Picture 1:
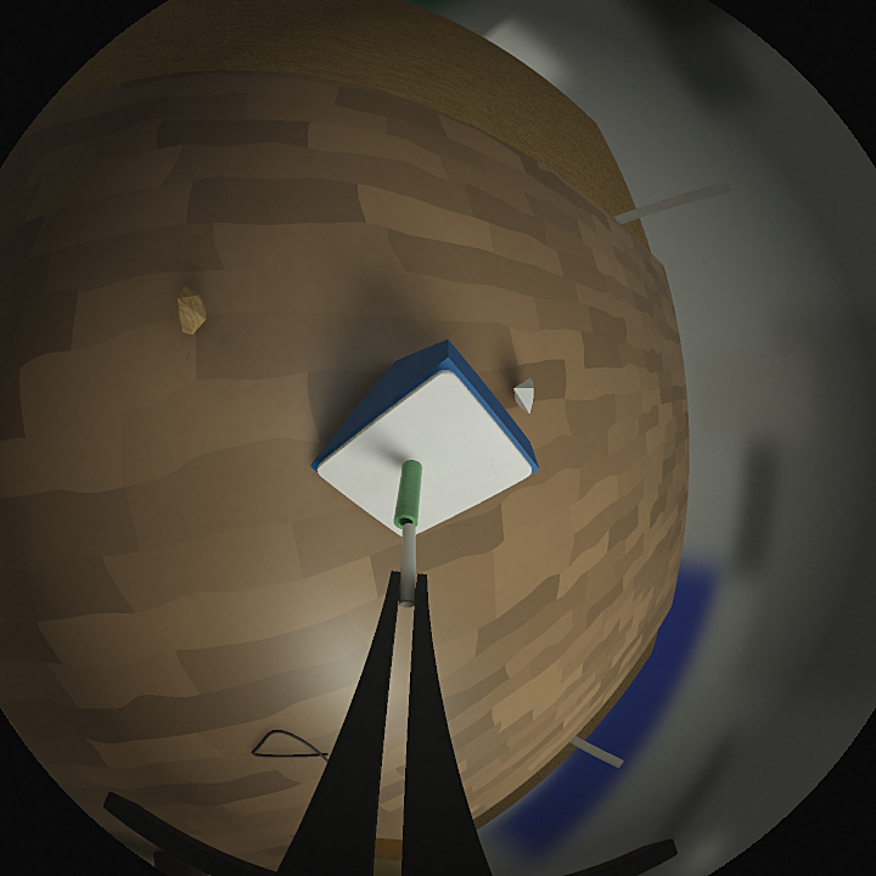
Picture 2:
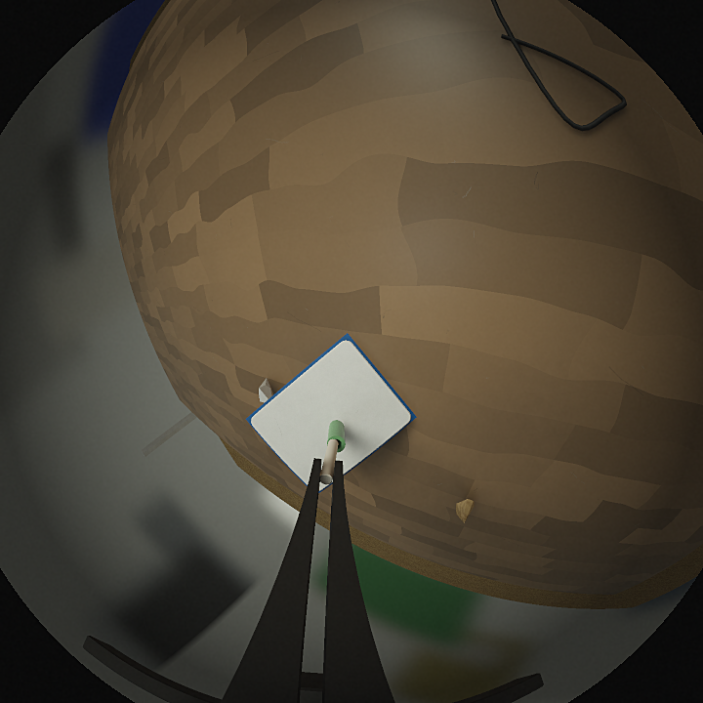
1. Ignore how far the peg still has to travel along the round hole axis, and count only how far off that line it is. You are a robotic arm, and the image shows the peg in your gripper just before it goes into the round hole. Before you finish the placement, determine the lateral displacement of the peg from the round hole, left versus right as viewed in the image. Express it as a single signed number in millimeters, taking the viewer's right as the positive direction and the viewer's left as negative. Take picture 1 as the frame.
+1.9 mm
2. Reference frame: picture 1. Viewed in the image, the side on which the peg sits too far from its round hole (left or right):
Right
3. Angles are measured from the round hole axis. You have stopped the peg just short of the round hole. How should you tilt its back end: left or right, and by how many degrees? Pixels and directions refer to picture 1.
Left, 3°
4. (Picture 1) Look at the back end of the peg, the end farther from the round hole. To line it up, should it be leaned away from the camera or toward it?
Away
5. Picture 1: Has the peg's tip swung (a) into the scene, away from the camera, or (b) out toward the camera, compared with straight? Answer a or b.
a
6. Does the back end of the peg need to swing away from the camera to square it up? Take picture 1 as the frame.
Yes
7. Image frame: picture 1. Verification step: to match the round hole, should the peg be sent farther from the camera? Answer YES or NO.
NO
